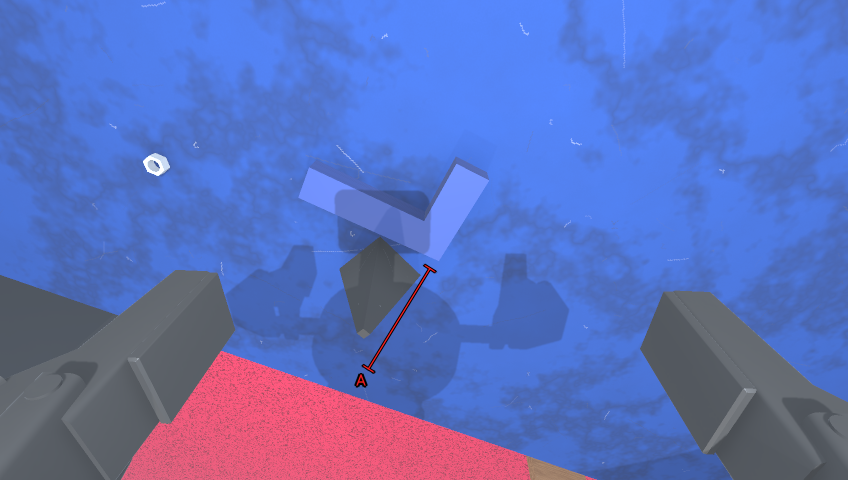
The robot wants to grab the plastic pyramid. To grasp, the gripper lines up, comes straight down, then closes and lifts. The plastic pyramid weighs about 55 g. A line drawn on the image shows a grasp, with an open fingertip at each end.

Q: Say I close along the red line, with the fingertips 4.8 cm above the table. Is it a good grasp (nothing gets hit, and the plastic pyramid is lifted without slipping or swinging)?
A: No
